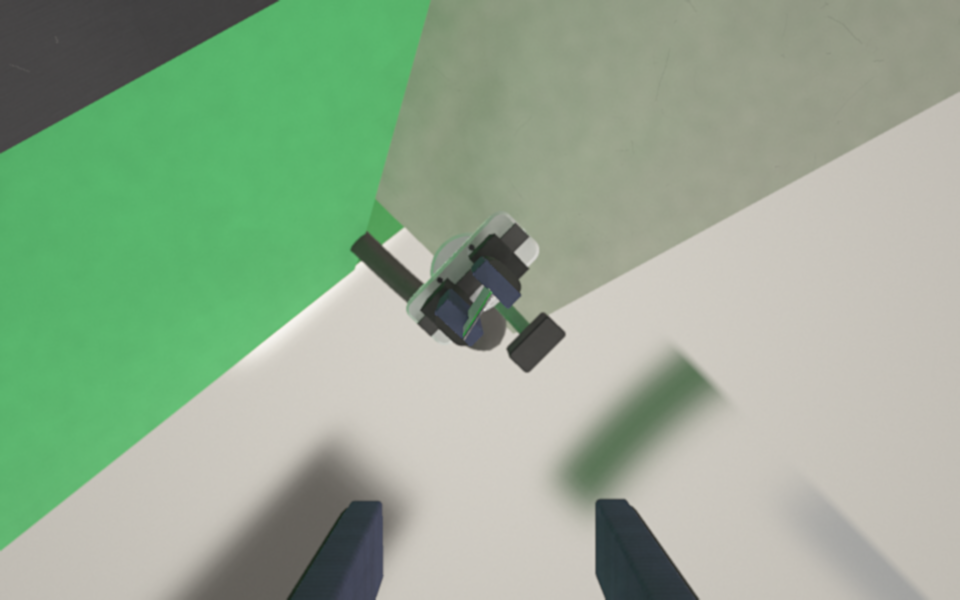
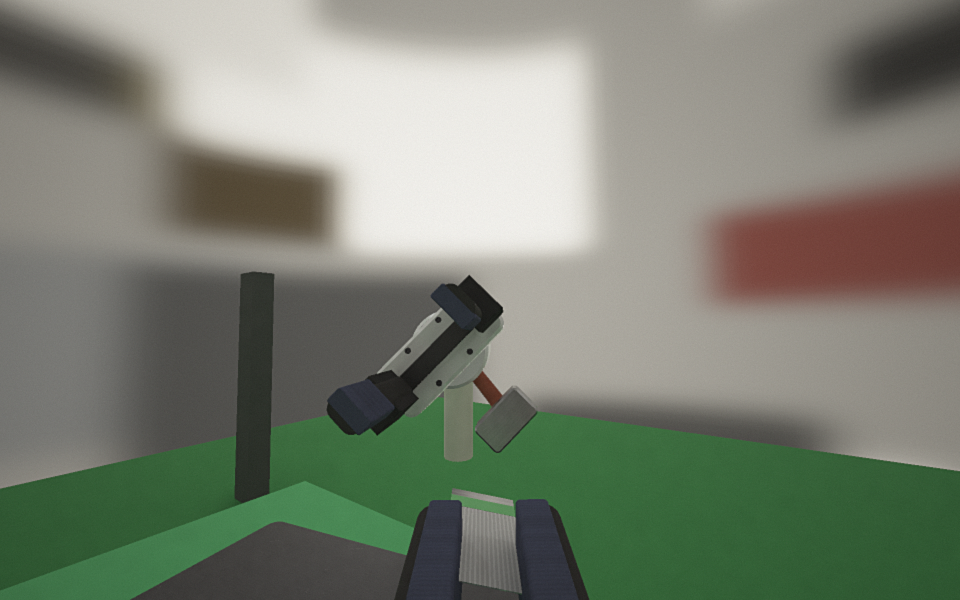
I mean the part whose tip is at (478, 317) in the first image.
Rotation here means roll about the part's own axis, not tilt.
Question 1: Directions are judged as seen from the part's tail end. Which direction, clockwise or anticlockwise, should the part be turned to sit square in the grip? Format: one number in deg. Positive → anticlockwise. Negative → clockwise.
12

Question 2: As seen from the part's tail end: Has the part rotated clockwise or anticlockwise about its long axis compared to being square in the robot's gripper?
clockwise

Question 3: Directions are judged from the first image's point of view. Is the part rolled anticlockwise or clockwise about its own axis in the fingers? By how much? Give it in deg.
anticlockwise, 12 degrees

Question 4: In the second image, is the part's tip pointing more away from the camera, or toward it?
away

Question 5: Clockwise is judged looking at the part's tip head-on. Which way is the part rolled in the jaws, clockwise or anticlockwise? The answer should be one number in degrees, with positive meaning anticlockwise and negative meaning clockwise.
12
